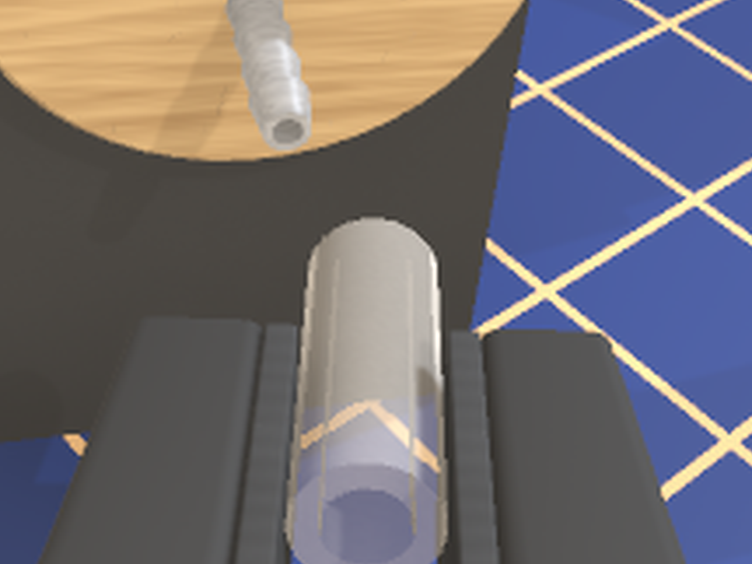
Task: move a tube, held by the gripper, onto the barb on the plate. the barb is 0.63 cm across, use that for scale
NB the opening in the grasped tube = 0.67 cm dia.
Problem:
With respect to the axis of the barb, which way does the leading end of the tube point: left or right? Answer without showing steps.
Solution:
right

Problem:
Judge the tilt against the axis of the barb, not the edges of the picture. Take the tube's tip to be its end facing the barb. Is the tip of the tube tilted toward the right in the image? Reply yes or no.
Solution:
yes

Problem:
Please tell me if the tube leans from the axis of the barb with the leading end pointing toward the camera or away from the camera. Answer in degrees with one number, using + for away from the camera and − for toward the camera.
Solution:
14.4

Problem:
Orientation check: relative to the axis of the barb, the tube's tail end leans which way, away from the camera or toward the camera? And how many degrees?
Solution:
toward, 14.4°

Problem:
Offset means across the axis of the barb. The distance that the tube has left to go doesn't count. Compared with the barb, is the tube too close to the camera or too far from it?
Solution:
Too close

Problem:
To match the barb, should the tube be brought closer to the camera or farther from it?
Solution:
Farther

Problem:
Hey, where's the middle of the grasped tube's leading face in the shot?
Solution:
(373, 272)

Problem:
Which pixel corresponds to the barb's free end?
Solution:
(287, 131)

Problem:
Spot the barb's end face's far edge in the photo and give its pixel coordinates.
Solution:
(293, 149)

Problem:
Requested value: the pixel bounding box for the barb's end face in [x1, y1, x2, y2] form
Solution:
[263, 112, 312, 150]

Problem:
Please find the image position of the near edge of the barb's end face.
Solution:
(282, 113)

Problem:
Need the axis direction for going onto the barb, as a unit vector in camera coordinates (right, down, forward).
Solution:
[-0.22, -0.60, 0.77]

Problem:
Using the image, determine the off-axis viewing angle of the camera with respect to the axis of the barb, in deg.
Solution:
41.1°

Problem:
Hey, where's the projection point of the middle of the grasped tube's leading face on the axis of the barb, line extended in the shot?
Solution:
(333, 304)

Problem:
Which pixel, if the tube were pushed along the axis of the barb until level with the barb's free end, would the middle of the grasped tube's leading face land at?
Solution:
(322, 101)
